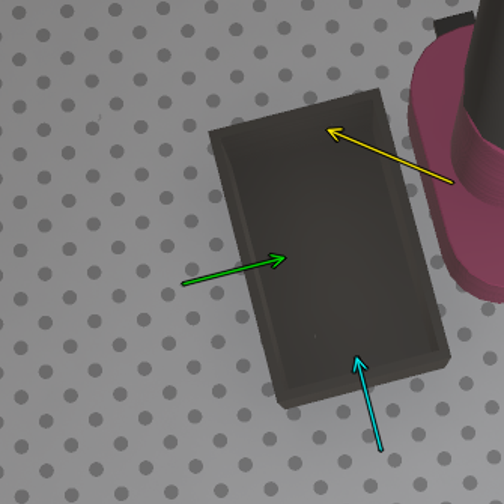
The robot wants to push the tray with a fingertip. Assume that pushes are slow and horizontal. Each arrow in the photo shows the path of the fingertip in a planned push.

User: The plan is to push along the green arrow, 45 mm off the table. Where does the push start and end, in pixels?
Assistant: From [183, 284] to [283, 258]

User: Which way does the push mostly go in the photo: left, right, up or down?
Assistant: right

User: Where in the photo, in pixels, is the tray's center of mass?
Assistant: [330, 255]

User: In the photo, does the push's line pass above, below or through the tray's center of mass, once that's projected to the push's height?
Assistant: Through it

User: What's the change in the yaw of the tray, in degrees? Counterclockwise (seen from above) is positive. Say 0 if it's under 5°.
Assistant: 0
